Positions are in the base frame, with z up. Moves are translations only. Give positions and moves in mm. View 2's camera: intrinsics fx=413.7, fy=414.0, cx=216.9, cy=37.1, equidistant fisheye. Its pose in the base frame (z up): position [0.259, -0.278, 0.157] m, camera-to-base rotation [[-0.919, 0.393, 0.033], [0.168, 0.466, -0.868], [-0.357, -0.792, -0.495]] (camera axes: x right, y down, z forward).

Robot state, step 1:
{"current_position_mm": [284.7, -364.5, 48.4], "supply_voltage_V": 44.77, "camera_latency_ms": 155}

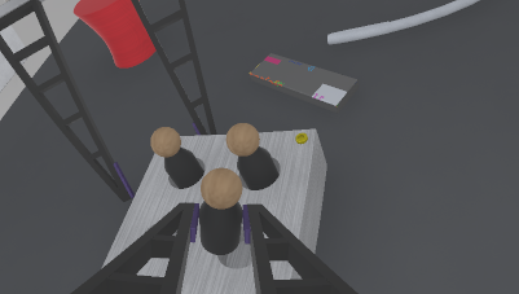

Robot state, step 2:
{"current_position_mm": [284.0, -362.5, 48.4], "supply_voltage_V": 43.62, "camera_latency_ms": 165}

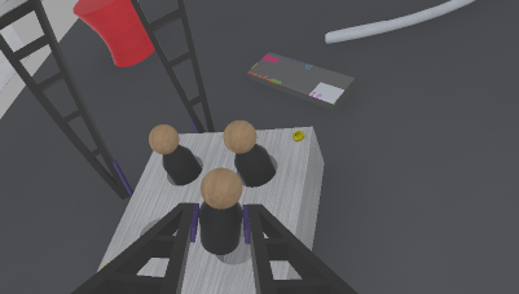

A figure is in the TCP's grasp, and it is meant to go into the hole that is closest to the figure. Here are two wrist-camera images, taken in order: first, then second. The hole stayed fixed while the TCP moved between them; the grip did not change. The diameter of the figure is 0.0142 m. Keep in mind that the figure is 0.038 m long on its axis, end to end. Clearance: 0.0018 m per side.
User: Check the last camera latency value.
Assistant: 165 ms
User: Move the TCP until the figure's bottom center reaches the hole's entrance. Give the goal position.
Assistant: [279.6, -361.6, 43.1]
